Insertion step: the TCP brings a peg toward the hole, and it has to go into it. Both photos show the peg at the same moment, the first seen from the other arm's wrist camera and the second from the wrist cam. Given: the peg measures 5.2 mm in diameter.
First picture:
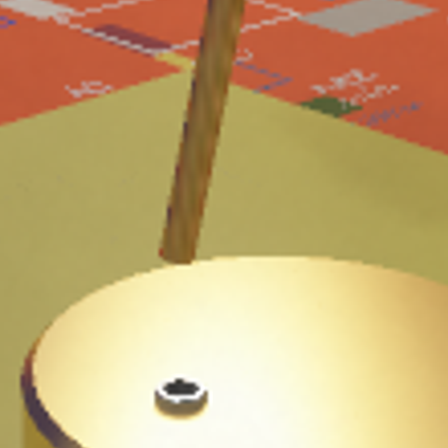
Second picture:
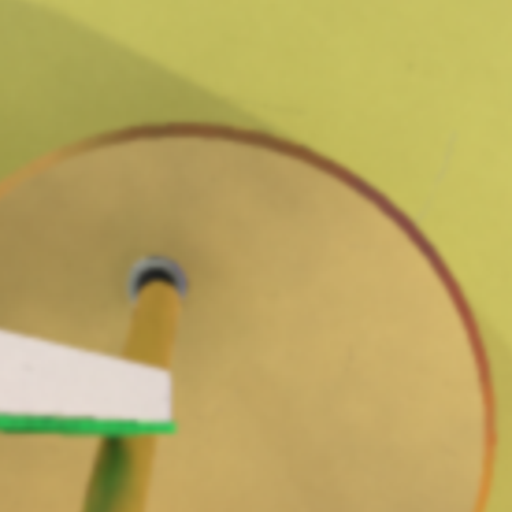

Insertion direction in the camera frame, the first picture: [-0.03, 0.90, 0.43]
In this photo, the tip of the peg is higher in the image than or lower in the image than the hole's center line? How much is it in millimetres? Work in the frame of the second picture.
Higher, 0.4 mm
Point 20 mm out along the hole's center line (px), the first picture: (184, 267)
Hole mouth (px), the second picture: (155, 286)
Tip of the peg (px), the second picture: (158, 303)
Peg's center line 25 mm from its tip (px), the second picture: (142, 375)
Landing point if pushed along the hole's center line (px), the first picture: (173, 382)
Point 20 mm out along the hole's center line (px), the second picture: (142, 305)
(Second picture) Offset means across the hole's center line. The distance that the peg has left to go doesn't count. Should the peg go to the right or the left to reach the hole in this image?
The left
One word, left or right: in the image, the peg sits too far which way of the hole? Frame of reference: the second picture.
right
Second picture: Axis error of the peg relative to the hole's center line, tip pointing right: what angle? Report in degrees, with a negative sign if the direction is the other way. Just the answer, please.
0
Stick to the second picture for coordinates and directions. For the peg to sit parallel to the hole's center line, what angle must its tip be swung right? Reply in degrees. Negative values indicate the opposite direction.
0
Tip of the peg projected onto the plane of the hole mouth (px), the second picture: (170, 284)
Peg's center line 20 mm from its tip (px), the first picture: (201, 127)
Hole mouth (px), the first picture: (181, 388)
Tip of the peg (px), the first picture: (176, 258)
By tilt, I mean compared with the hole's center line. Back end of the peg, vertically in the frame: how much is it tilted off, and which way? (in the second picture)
10°, down
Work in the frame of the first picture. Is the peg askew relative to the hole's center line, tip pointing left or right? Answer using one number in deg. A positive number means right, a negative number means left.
-9
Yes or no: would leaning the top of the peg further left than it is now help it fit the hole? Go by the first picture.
yes
